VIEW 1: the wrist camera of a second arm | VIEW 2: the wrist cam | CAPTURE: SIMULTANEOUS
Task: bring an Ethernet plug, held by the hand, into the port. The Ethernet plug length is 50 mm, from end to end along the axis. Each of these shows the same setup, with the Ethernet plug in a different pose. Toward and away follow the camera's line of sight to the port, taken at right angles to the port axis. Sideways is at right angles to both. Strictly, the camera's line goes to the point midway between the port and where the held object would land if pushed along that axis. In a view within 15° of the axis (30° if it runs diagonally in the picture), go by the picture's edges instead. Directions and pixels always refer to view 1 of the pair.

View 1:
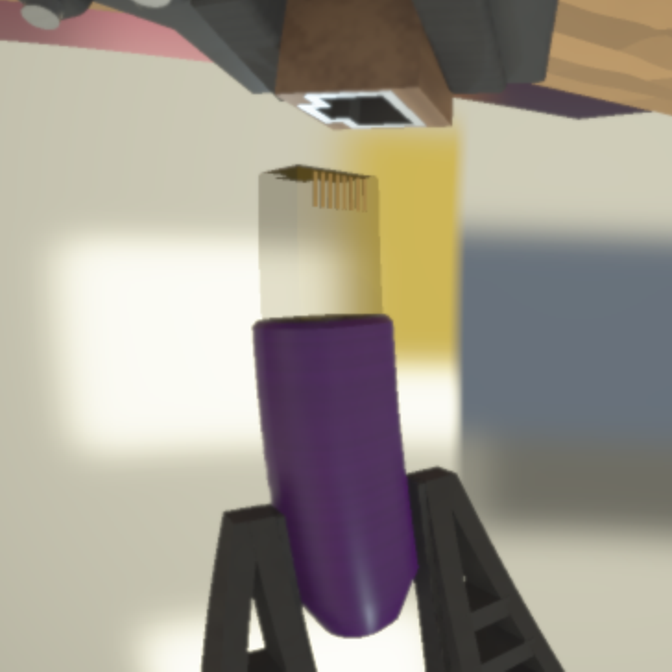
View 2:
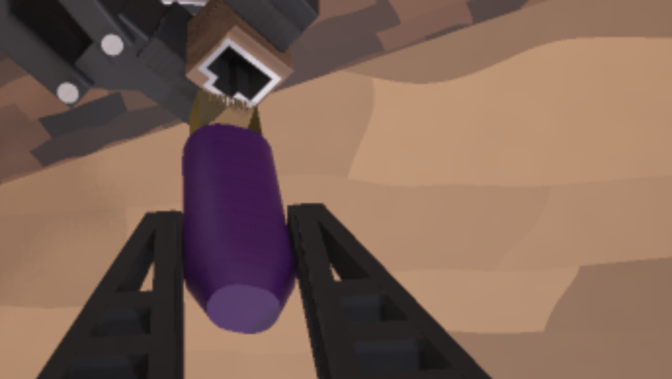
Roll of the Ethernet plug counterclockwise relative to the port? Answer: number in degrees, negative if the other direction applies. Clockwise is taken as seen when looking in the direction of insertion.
25
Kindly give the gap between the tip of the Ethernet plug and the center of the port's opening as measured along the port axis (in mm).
7 mm

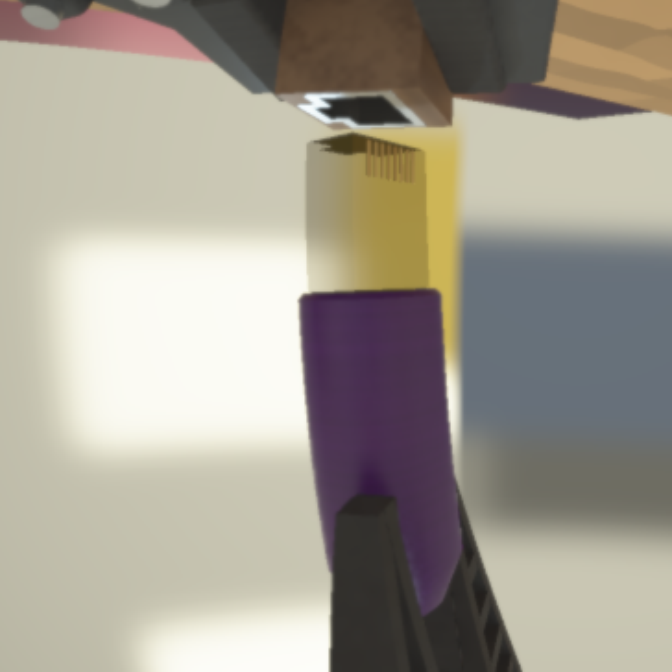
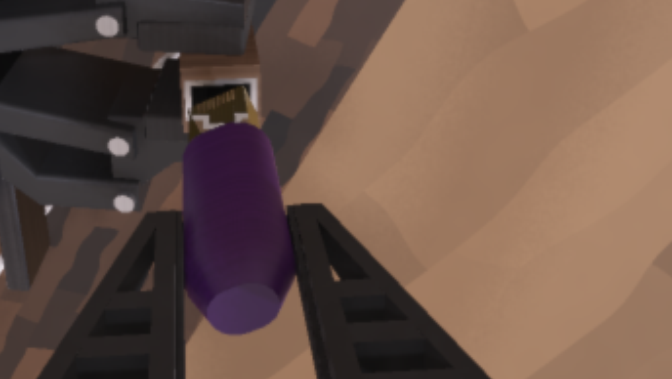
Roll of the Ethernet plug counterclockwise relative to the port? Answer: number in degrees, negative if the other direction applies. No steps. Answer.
23
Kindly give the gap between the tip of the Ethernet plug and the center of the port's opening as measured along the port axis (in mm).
4 mm

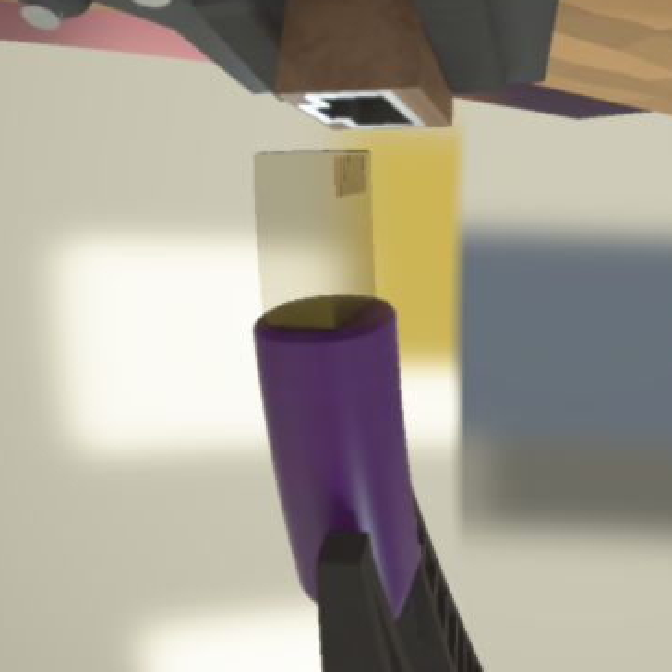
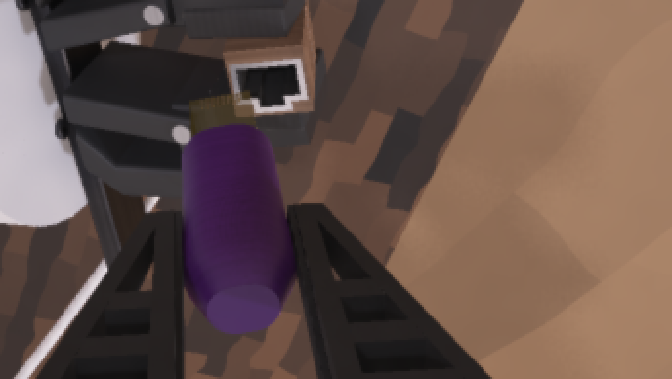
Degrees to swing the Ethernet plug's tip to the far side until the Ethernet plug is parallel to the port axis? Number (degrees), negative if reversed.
10
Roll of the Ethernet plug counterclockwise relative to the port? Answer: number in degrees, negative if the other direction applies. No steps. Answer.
-1
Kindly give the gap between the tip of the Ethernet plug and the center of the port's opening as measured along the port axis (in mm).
6 mm

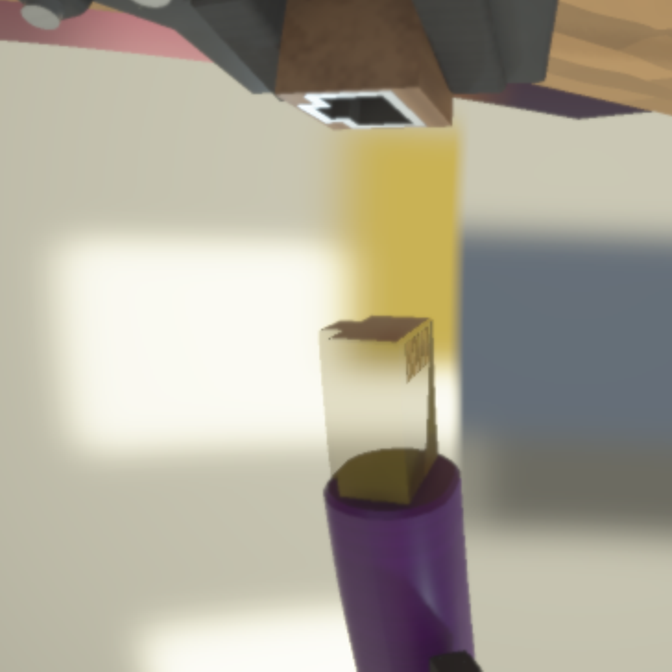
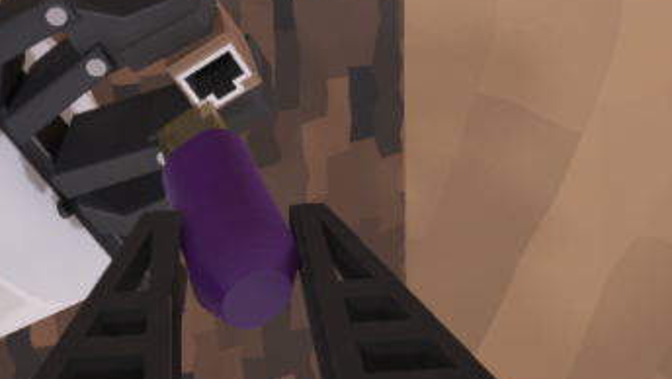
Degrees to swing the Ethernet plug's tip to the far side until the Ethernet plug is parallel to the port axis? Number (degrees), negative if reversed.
6
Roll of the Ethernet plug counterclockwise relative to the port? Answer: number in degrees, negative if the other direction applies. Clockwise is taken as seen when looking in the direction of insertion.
1
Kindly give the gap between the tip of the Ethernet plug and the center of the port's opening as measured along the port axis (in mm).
22 mm
